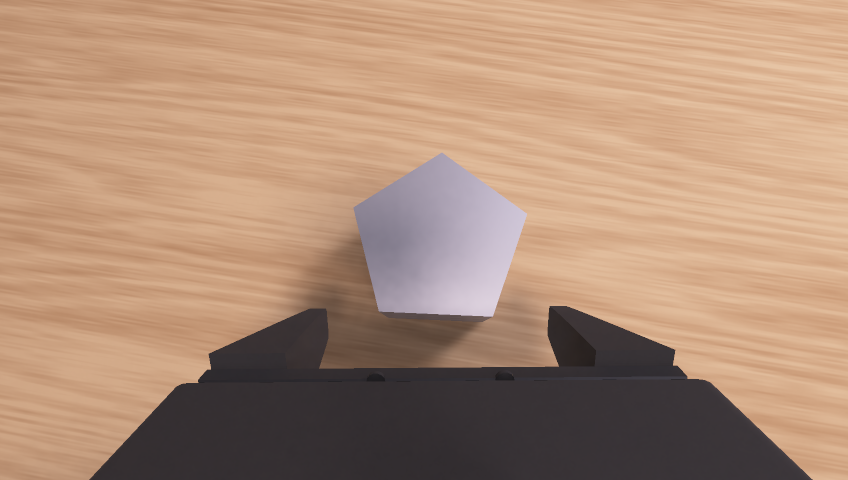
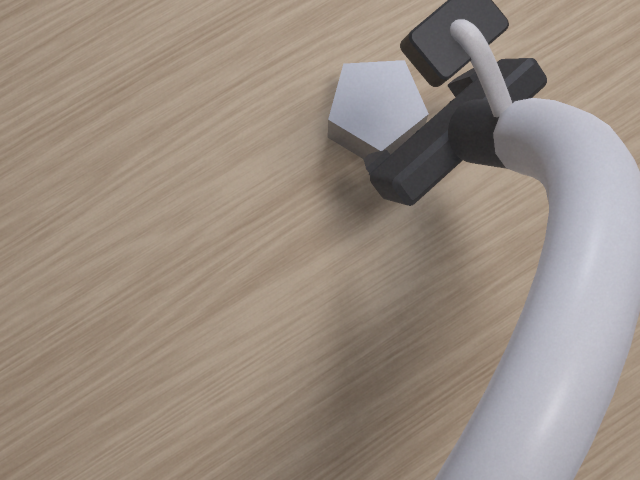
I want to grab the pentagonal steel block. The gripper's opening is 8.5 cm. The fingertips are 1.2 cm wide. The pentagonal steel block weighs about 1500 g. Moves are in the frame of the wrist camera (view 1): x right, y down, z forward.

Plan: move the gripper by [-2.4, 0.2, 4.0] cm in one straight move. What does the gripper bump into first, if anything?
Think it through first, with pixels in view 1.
Path of the gripper's tip: [437, 321] to [385, 310]
Height above the table: 6.8 cm to 2.9 cm
After 3.1 cm, a finger hits the pentagonal steel block at [495, 308].
Answer: The pentagonal steel block

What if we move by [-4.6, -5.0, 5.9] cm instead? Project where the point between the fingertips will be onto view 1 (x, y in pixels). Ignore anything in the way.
[346, 205]

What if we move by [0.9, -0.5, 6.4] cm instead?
[450, 290]

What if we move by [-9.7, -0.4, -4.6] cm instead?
[96, 337]

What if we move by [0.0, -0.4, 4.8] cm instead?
[434, 295]
